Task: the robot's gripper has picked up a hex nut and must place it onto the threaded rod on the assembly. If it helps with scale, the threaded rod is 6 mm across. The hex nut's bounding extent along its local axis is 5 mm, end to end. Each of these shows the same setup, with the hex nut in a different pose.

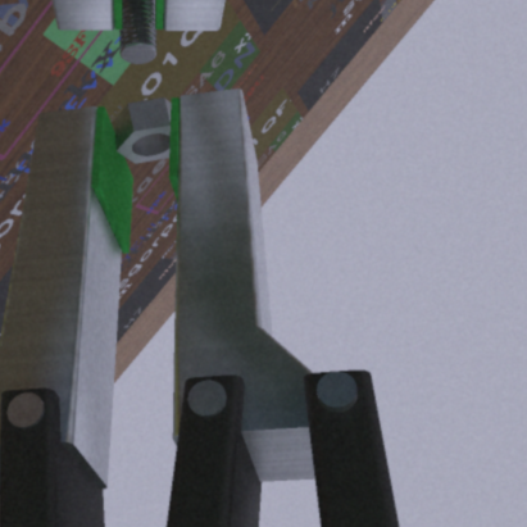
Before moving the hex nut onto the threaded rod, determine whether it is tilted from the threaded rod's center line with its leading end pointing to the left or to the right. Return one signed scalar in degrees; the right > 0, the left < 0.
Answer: -10
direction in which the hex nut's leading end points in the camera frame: [-0.20, -0.92, 0.32]
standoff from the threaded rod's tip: 12.4 mm

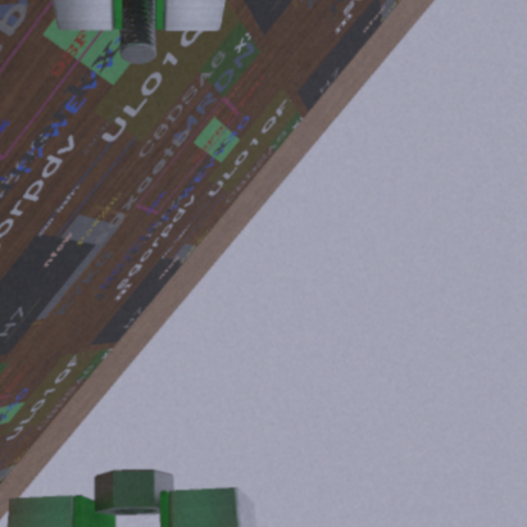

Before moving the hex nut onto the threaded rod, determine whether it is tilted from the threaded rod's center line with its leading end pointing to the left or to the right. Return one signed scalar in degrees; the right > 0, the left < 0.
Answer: 0
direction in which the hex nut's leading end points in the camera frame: [-0.02, -0.96, 0.29]
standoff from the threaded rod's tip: 66.9 mm

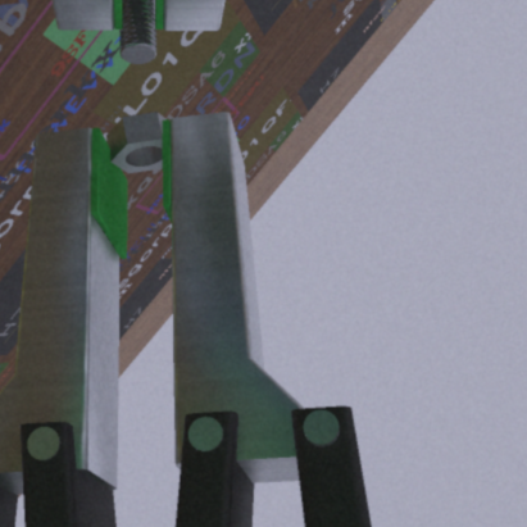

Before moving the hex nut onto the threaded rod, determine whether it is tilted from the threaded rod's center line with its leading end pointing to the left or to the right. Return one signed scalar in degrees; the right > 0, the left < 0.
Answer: -9
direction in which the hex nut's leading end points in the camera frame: [-0.19, -0.93, 0.31]
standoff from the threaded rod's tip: 10.8 mm

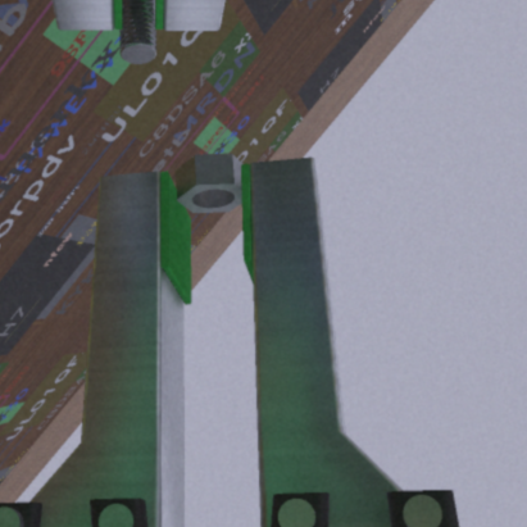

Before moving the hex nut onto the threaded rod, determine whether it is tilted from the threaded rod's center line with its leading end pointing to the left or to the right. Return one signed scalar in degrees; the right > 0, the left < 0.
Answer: -2
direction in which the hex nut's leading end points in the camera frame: [-0.05, -0.95, 0.31]
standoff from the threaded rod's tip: 21.5 mm

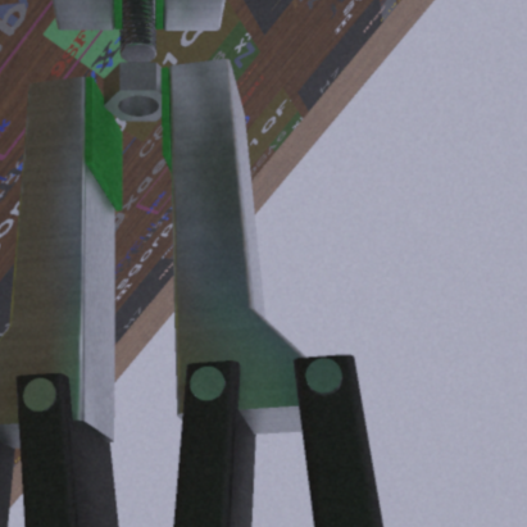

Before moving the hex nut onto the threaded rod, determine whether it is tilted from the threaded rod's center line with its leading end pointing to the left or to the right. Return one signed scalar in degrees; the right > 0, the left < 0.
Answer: 0
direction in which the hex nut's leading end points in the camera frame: [-0.02, -0.96, 0.29]
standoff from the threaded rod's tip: 4.2 mm

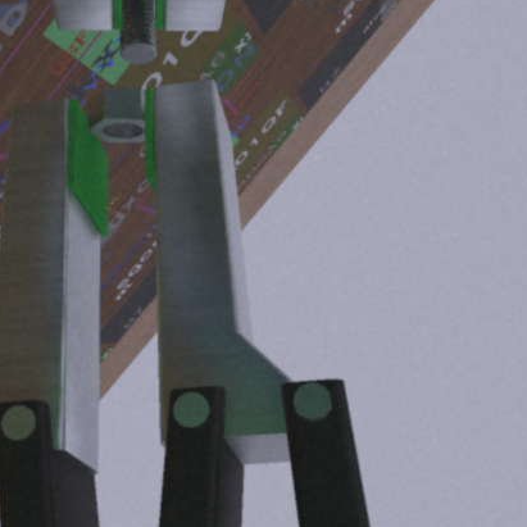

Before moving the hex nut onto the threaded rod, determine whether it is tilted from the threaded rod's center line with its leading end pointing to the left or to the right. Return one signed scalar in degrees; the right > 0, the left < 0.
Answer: 0
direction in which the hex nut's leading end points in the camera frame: [-0.01, -0.98, 0.18]
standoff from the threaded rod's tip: 9.3 mm

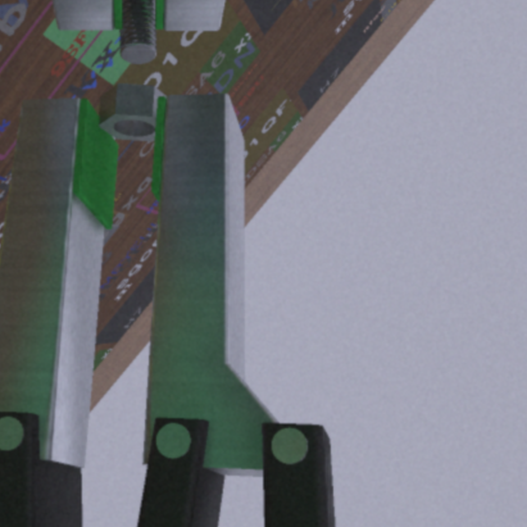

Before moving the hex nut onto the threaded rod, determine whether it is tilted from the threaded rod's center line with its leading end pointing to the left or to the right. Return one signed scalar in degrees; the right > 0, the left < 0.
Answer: 4
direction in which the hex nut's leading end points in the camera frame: [0.06, -0.98, 0.20]
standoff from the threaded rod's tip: 9.6 mm

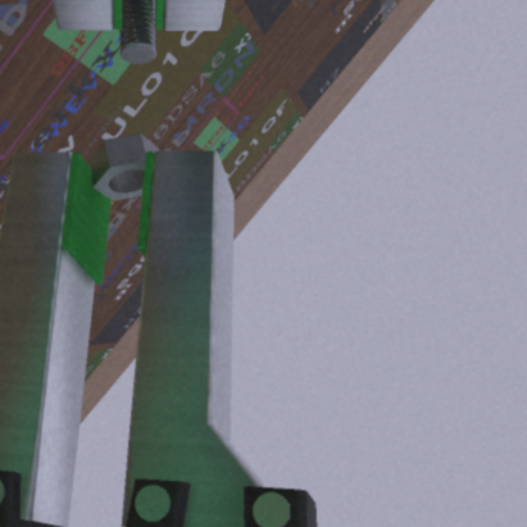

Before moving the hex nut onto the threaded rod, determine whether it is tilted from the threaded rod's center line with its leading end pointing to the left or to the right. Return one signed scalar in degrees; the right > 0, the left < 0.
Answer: -10
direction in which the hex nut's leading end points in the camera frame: [-0.21, -0.90, 0.37]
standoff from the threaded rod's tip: 18.1 mm
